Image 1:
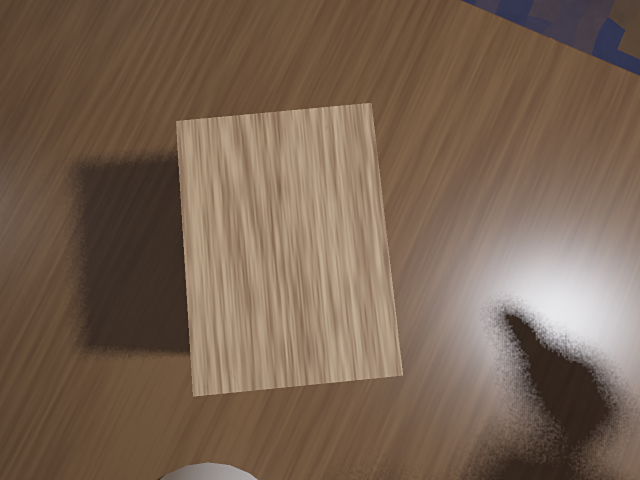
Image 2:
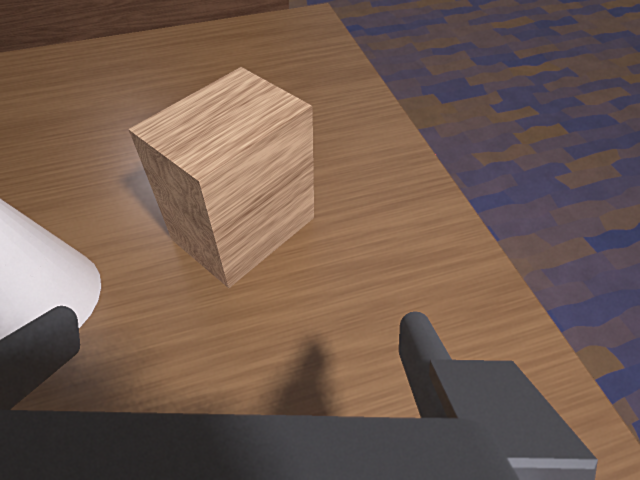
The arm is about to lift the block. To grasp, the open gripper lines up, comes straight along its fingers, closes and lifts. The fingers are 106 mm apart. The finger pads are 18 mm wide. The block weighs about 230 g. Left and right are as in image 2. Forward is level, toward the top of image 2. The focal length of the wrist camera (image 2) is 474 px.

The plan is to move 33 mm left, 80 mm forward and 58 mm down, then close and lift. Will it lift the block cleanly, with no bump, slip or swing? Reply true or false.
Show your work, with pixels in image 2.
Open fingertips: (108, 247) and (306, 250)
Their height above the table: 42 mm
Way in: clear.
The fingers overlap it by 4 mm from their tips.
They only catch its edge, so the first finger pushes it aside.
Answer: false

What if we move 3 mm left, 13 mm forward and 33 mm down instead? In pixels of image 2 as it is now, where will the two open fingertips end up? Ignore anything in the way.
(116, 339) and (378, 344)

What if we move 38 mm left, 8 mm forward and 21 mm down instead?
(7, 338) and (287, 343)

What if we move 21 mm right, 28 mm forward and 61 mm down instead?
(194, 337) and (420, 341)

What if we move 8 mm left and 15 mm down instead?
(74, 351) and (369, 356)

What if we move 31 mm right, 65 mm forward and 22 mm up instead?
(192, 149) and (470, 153)

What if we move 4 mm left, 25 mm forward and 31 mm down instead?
(120, 311) and (373, 315)
